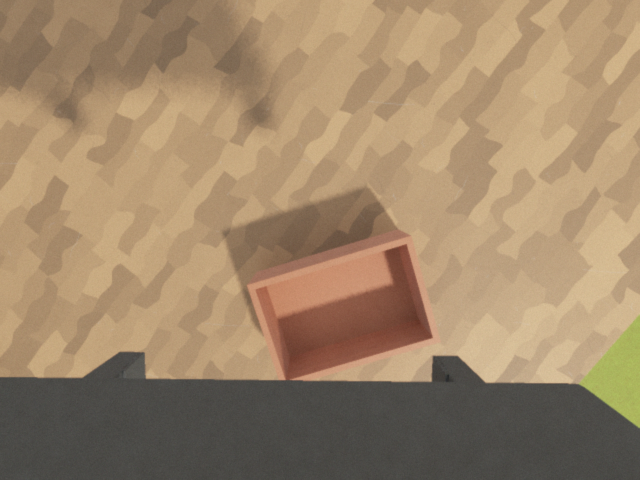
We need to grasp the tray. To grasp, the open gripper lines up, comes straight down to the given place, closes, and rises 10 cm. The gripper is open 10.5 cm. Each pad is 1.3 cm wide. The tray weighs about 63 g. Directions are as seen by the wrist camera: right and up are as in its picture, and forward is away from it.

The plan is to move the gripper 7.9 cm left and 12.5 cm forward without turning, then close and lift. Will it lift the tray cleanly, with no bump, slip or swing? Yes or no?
No

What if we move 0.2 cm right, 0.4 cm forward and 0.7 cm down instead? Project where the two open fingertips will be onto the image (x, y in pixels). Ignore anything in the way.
[154, 385] and [433, 388]

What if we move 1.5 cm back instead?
[124, 384] and [444, 387]
